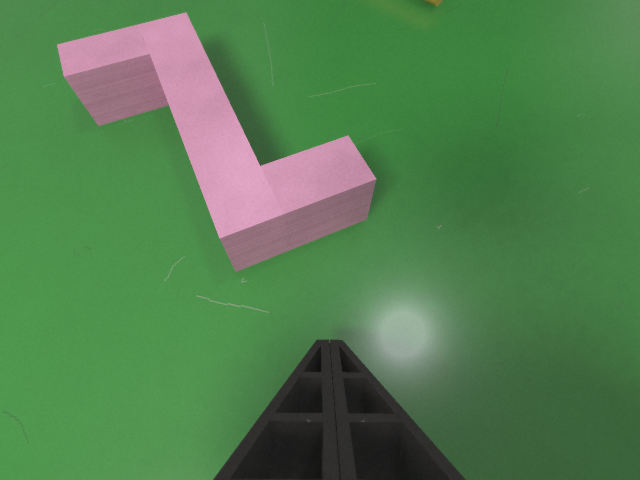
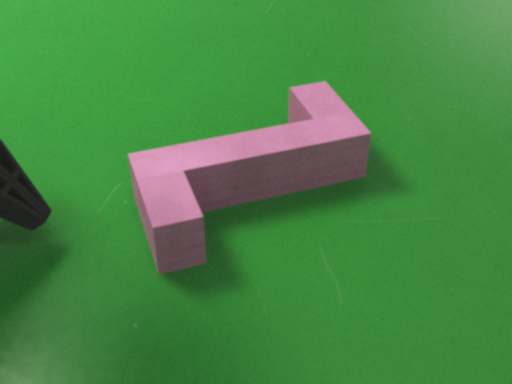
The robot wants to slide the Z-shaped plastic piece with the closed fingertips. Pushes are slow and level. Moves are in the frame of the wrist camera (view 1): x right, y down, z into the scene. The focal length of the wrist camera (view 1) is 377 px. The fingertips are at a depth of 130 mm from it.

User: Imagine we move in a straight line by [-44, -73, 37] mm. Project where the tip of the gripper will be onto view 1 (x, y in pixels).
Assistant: [227, 164]

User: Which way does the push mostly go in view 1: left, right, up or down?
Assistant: up

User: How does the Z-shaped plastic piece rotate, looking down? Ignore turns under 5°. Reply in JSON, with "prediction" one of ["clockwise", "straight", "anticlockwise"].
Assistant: {"prediction": "straight"}
